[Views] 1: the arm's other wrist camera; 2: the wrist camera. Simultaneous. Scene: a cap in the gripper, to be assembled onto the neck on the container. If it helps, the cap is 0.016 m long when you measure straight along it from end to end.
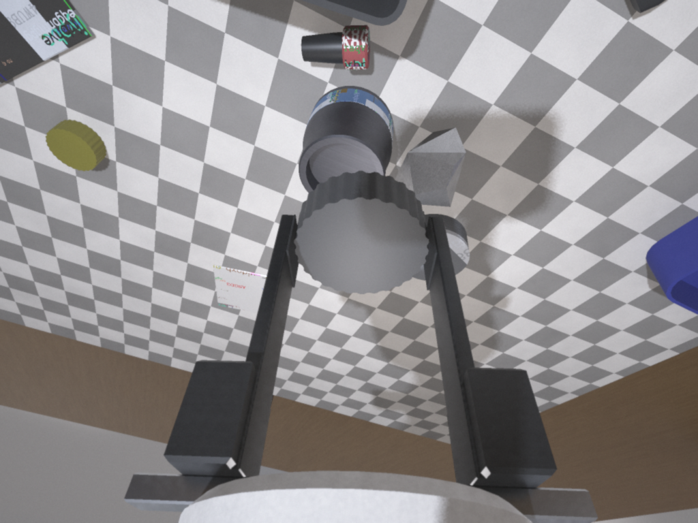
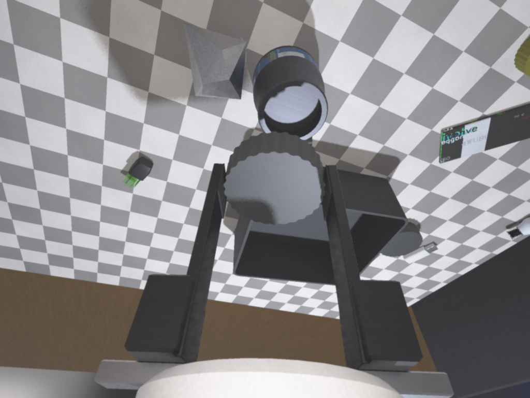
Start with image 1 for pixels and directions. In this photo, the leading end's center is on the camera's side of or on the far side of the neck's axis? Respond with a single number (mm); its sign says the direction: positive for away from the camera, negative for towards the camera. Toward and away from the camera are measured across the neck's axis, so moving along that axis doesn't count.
-10.4
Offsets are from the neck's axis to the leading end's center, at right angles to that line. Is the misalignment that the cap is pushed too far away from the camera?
No
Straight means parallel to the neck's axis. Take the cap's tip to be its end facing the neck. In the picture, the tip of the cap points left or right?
left
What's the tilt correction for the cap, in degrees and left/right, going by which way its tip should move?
4° right
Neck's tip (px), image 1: (341, 176)
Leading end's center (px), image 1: (361, 224)
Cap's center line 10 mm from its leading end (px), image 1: (361, 241)
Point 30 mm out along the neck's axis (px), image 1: (333, 213)
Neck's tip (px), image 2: (292, 114)
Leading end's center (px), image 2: (274, 171)
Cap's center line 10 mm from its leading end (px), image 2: (274, 184)
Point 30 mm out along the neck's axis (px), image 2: (298, 141)
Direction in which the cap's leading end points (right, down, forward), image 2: [0.04, -0.72, 0.69]
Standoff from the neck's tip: 45.5 mm
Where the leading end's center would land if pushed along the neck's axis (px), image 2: (270, 126)
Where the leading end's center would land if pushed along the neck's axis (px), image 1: (369, 163)
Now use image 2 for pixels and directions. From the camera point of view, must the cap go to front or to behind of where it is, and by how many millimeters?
To front, 5.9 mm
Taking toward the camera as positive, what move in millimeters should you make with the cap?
5.9 mm
